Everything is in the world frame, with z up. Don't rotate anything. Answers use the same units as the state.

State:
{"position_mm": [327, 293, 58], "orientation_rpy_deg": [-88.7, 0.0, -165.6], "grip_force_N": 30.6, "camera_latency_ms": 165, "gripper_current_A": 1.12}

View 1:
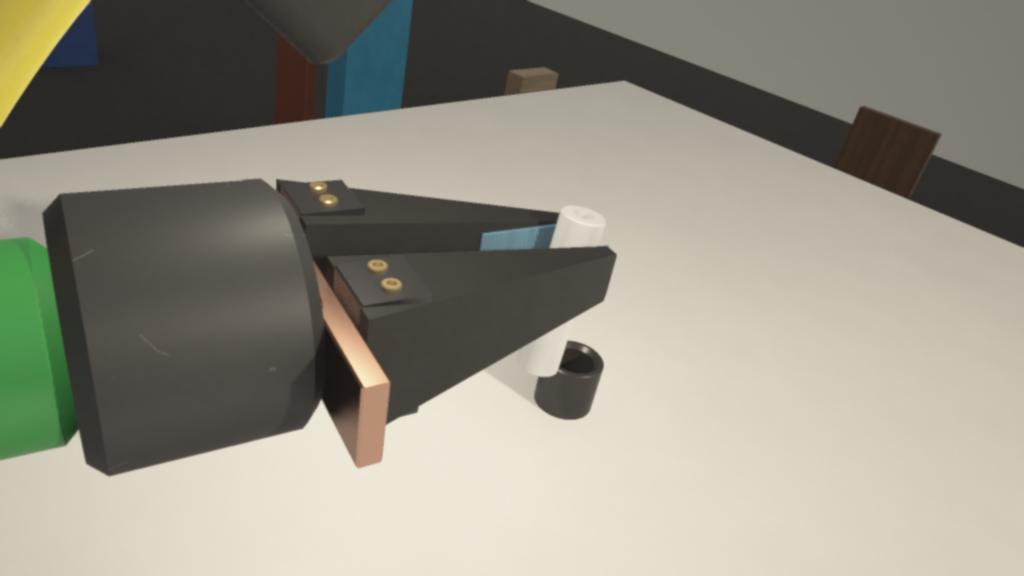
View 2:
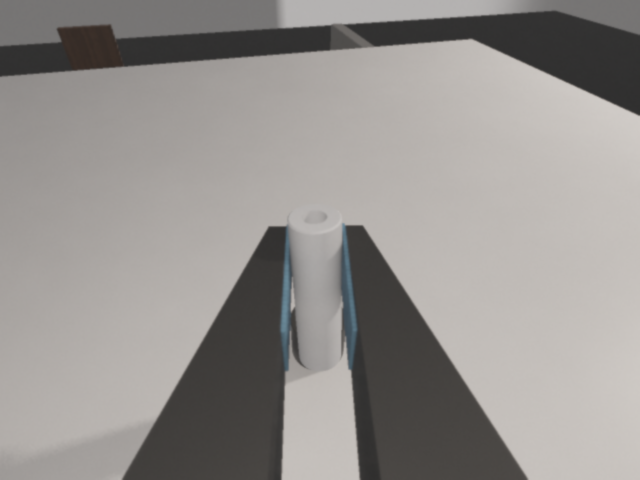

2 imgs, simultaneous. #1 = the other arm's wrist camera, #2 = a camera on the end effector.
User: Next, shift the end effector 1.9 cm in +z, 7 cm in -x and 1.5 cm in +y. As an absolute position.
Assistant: [257, 308, 77]

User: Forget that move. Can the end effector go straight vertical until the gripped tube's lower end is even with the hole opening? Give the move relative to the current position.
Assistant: [0, 0, -1]
